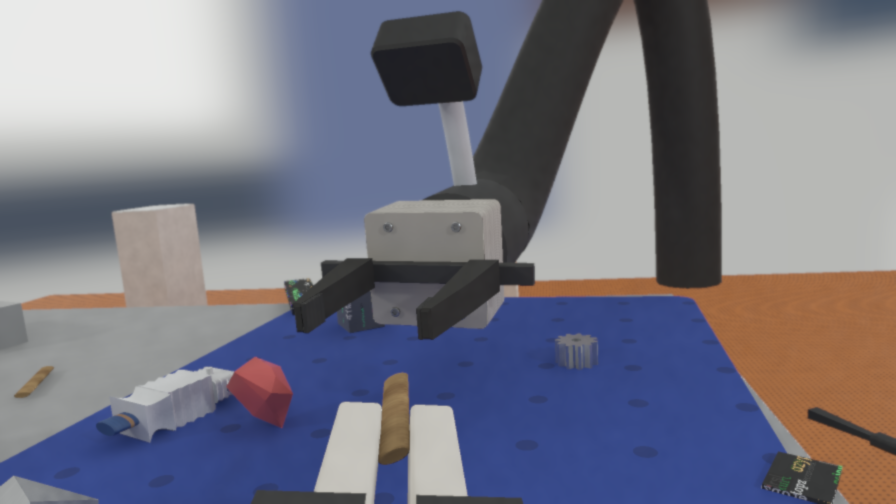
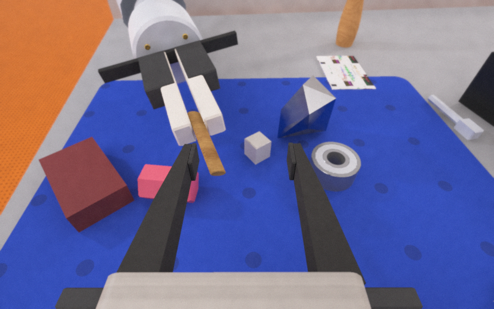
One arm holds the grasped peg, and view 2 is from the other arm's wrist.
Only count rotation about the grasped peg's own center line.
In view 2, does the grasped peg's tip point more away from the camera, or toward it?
toward
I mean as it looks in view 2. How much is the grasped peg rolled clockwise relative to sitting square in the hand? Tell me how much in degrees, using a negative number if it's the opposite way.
27
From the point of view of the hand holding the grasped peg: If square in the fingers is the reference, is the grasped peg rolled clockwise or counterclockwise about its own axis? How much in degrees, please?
27° counterclockwise
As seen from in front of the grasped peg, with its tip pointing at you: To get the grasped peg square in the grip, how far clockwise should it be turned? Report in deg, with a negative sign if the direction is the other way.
-27
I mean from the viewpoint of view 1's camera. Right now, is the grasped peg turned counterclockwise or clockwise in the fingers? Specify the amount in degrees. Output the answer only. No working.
27° counterclockwise
